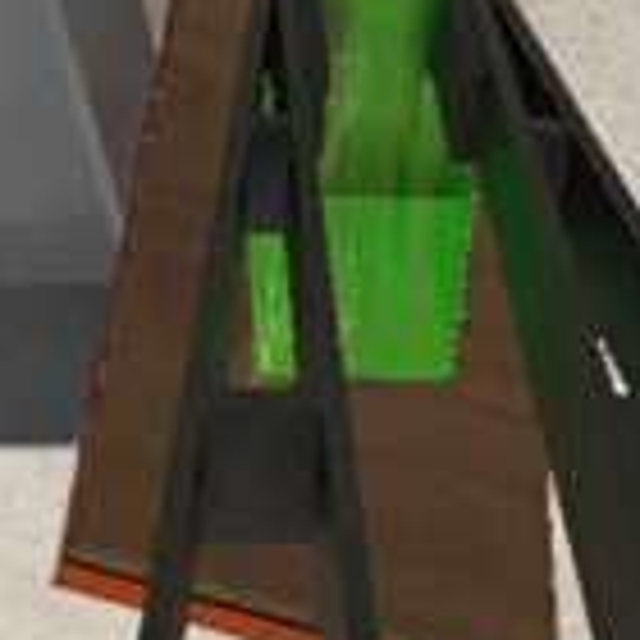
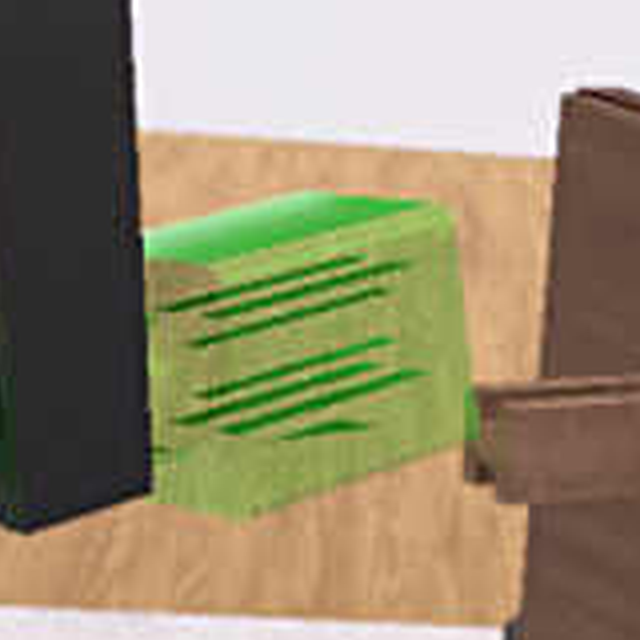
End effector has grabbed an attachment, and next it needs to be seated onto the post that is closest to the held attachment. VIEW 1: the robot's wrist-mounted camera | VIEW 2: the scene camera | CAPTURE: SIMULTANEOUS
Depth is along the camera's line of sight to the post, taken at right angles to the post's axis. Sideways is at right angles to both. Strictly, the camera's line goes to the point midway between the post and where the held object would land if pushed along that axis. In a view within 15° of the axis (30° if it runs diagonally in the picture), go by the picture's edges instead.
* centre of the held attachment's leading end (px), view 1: (345, 307)
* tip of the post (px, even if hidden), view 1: (325, 276)
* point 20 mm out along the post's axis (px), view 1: (383, 161)
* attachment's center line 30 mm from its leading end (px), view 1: (367, 71)
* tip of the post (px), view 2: (486, 445)
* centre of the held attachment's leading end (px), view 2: (389, 313)
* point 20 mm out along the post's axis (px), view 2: (266, 463)
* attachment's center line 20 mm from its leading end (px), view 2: (188, 373)
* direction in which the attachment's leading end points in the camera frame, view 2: [0.68, -0.22, 0.70]
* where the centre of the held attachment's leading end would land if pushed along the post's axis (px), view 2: (499, 307)
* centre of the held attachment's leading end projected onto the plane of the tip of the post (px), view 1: (315, 364)
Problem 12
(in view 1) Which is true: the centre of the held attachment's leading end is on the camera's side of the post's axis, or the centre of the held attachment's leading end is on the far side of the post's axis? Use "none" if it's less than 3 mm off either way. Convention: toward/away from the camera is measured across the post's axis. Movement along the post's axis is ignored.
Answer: camera's side
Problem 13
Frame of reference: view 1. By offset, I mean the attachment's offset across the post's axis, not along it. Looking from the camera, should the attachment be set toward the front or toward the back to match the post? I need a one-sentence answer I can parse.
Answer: It should be set toward the back.
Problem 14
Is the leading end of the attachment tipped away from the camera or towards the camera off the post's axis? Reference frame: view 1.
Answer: towards
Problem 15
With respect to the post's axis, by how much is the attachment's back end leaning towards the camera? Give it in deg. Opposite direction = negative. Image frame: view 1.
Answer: -2.6
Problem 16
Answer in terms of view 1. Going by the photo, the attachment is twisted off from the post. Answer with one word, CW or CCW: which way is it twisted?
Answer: CCW
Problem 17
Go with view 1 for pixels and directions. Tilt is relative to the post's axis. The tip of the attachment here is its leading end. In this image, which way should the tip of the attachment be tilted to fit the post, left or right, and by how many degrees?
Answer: Left, 16.4 degrees
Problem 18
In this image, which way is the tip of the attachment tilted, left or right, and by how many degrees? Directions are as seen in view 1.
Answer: Right, 16.4 degrees
